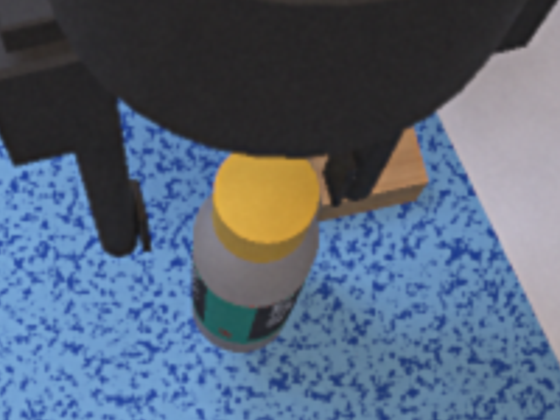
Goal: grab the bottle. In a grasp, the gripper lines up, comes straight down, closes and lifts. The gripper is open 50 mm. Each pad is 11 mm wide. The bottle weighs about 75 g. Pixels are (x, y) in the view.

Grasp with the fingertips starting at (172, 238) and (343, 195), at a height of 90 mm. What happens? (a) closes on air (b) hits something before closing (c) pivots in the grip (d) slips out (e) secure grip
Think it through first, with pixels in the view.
Way in: clear.
The fingers overlap it by 15 mm from their tips.
Width at the pads: 27 mm
Once gripped, the pads press on it head-on.
Weight: about 75 g
Center of mass: (249, 264), 1 mm horizontally from the middle of where it's gripped
The pads can hold that.
Answer: e
